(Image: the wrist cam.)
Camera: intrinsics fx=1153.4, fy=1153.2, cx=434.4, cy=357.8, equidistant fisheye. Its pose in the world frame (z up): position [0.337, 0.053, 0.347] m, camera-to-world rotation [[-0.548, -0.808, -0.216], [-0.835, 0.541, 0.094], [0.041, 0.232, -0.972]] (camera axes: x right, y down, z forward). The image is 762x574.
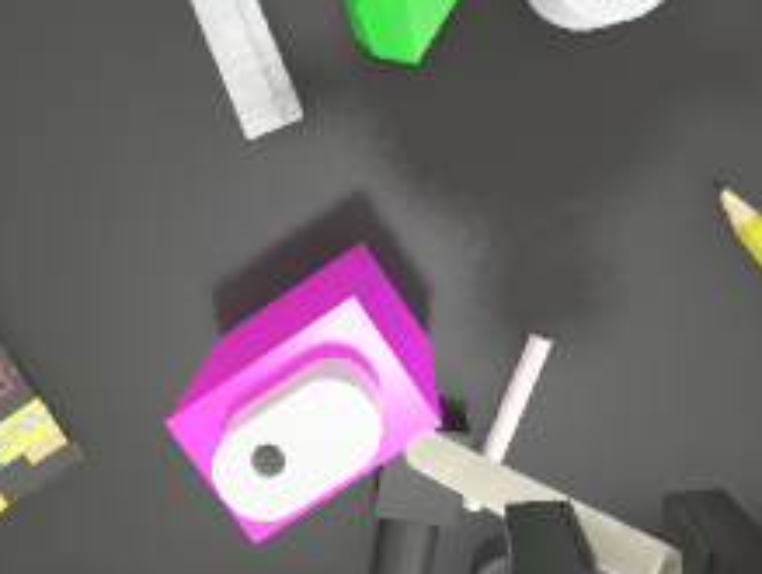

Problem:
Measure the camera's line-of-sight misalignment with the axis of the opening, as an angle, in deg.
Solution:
19.4
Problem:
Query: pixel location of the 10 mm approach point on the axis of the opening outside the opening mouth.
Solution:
(263, 476)
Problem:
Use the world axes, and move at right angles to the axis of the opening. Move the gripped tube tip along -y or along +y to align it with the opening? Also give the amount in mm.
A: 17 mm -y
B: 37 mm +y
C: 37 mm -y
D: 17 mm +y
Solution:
B
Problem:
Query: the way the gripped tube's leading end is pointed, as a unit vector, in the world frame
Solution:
[0.30, 0.42, -0.86]
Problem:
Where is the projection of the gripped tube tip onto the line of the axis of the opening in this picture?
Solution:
(238, 556)
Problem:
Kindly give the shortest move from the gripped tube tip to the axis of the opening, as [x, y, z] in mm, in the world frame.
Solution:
[1.5, 37.1, 0.0]
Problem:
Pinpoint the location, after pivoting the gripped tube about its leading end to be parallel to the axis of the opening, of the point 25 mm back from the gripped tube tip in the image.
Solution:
(428, 502)
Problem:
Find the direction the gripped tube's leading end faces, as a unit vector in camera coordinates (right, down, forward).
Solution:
[-0.54, -0.21, 0.81]
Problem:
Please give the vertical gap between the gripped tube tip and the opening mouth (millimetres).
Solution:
52
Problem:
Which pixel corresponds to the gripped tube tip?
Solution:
(423, 449)
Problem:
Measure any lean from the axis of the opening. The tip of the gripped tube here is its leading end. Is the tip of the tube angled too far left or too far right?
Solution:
Too far left
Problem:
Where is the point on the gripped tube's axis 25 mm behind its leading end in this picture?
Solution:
(513, 495)
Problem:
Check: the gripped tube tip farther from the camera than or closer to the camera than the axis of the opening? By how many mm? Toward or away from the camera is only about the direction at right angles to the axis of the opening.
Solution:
24 mm closer
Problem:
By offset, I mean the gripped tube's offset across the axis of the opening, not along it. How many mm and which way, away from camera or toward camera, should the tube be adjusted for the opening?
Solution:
24 mm away from the camera.
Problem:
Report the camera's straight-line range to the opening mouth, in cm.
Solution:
24.9 cm
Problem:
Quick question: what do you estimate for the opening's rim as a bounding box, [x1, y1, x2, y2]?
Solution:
[250, 443, 285, 477]
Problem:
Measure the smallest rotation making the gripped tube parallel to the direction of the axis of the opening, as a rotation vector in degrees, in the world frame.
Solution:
[-25, 18, 0]
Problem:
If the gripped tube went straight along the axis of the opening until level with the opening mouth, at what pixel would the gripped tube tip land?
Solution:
(415, 373)
